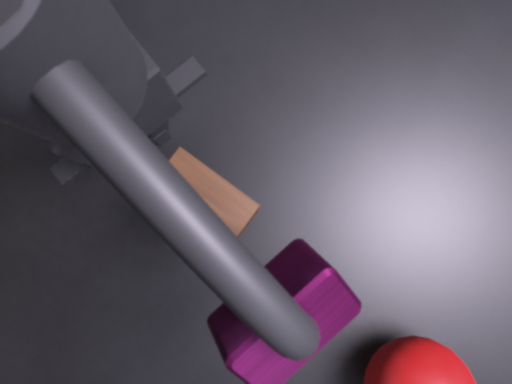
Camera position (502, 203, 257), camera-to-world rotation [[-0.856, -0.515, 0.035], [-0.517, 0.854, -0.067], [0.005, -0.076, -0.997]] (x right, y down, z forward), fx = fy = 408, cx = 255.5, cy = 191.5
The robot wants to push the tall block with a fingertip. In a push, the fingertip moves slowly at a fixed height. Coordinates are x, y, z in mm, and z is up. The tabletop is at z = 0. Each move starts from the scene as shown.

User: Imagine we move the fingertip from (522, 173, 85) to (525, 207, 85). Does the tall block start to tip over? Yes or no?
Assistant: Yes

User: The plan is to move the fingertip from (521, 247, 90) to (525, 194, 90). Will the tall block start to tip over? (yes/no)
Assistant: yes
